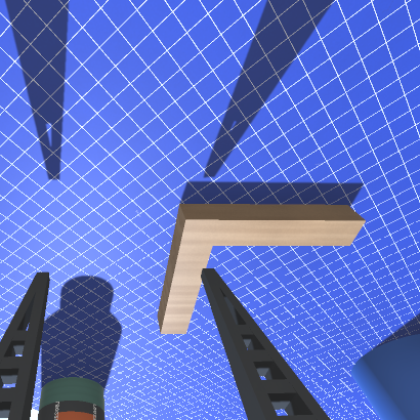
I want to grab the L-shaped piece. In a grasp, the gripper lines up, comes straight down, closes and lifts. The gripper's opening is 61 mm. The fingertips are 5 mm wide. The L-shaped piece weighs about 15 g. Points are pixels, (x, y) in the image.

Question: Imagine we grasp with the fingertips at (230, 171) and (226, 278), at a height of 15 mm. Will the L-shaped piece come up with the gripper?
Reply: No
